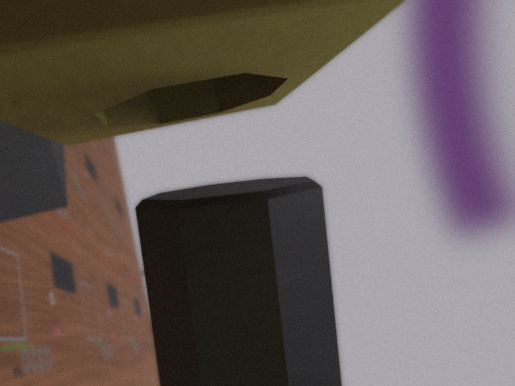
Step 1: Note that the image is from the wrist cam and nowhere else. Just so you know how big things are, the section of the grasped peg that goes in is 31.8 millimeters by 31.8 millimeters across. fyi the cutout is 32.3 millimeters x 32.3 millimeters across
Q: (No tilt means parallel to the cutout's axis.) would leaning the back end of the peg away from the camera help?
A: no

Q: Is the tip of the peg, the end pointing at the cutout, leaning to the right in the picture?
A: Yes

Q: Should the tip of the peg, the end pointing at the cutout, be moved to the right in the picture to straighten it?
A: No

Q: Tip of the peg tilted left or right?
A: Right

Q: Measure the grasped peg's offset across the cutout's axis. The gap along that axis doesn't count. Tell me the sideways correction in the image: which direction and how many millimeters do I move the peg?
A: Left, 3.1 mm

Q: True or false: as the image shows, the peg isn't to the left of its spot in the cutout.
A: True

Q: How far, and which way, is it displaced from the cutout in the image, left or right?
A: 3.1 mm right
